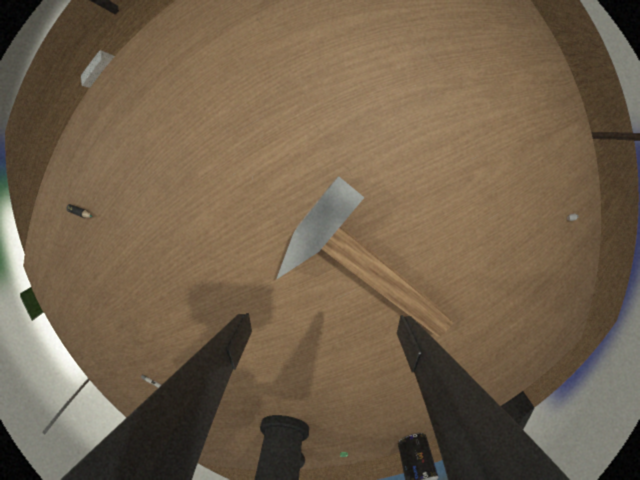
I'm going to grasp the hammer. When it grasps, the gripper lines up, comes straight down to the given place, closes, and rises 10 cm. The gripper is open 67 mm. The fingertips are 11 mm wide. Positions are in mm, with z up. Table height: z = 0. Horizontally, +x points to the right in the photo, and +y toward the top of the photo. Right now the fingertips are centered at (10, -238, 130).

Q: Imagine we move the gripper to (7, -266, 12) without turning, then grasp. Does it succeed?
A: No

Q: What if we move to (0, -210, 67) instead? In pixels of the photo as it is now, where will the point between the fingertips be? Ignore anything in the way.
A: (309, 230)

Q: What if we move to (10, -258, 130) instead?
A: (324, 357)

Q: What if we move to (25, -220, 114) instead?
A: (355, 274)

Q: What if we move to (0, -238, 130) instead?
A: (300, 325)
